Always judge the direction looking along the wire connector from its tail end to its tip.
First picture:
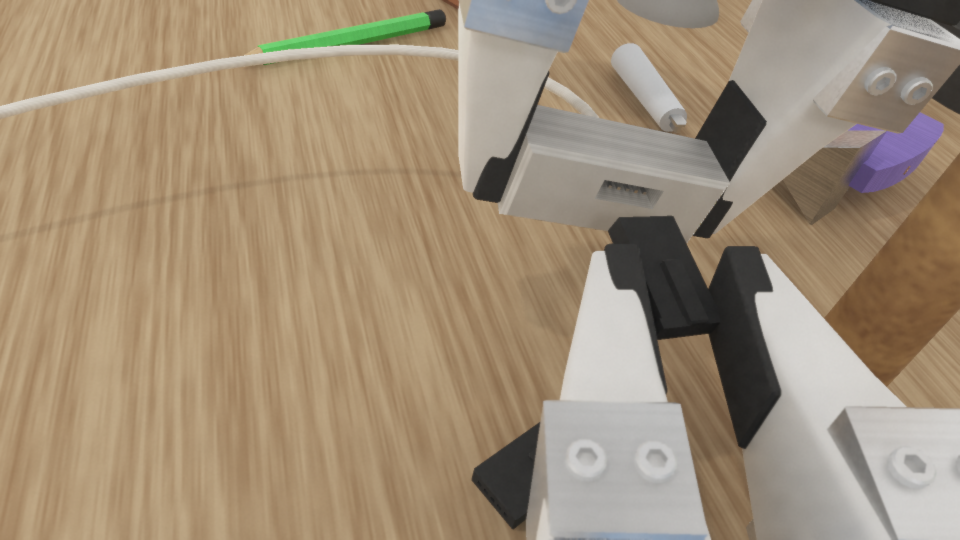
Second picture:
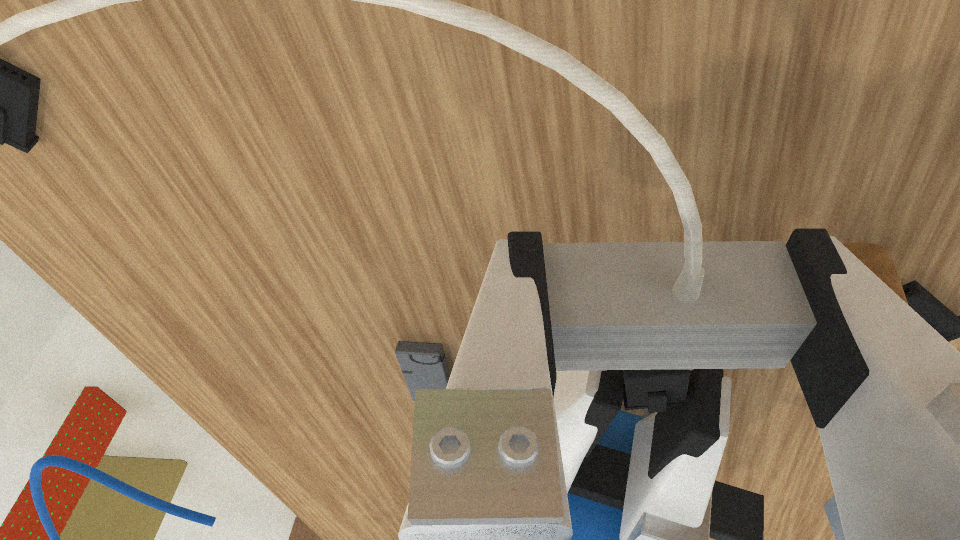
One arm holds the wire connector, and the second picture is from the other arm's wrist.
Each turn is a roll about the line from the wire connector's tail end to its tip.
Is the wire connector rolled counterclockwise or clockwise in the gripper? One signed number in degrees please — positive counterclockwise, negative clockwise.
-19.0
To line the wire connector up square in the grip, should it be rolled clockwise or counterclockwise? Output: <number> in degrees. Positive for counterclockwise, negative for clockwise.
19.0
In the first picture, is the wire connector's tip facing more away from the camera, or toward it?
away
